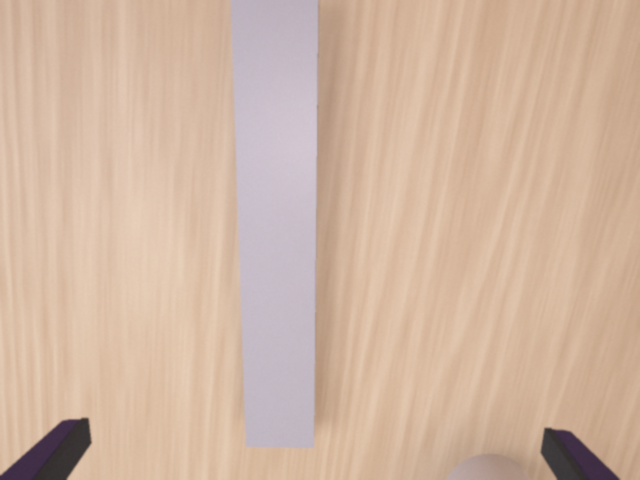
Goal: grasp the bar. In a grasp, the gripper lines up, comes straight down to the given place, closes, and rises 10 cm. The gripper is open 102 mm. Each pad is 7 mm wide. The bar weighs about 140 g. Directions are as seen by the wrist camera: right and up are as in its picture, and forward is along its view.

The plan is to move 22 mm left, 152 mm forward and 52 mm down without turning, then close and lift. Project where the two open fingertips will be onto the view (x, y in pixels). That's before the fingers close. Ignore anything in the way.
(183, 415) and (373, 419)

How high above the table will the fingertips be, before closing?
6 mm

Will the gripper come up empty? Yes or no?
No

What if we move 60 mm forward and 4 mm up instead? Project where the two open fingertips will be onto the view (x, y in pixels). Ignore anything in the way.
(172, 350) and (462, 357)

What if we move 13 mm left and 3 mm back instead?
(26, 434) and (487, 444)
